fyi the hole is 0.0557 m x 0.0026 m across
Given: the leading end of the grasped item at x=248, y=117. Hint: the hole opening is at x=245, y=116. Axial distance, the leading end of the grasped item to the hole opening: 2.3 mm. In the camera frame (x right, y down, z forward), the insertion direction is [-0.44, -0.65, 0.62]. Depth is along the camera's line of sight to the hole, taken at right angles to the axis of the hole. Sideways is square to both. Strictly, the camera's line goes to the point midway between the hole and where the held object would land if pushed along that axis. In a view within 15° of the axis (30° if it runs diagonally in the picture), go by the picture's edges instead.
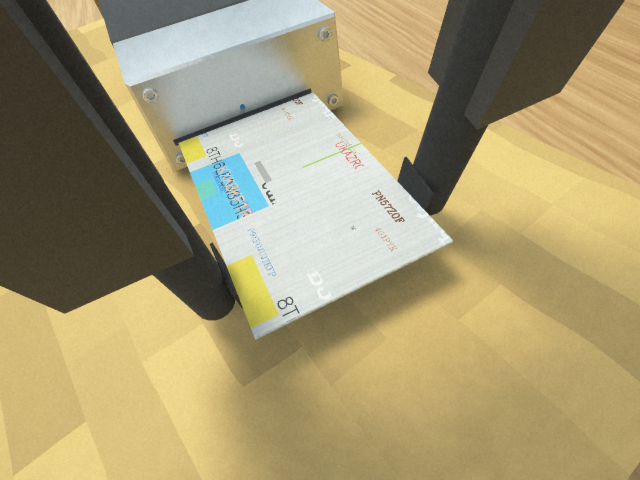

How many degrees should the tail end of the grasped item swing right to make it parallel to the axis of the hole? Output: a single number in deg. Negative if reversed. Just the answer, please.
0

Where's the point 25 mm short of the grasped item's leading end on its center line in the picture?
x=271, y=153

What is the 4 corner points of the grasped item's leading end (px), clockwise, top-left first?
x=182, y=141, x=309, y=93, x=310, y=95, x=183, y=143

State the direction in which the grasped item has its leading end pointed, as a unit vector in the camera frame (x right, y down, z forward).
[-0.43, -0.65, 0.62]

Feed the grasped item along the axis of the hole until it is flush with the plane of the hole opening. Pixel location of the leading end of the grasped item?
x=246, y=114
